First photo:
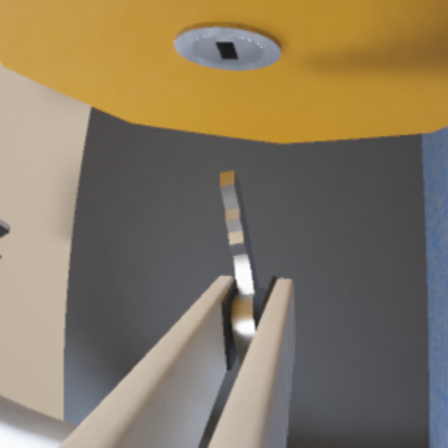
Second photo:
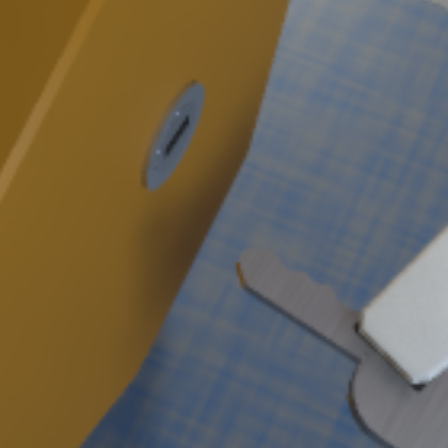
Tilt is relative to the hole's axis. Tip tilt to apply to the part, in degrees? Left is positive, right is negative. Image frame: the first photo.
-12°
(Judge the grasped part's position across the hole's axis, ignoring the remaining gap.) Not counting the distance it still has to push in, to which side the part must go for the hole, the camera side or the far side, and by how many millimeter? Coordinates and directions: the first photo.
To the camera side, 14.7 mm.
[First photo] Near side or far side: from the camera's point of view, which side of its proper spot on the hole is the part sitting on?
Far side
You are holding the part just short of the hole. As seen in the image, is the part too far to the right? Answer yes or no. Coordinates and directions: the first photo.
Yes
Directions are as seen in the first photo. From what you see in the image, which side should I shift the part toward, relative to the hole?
The left
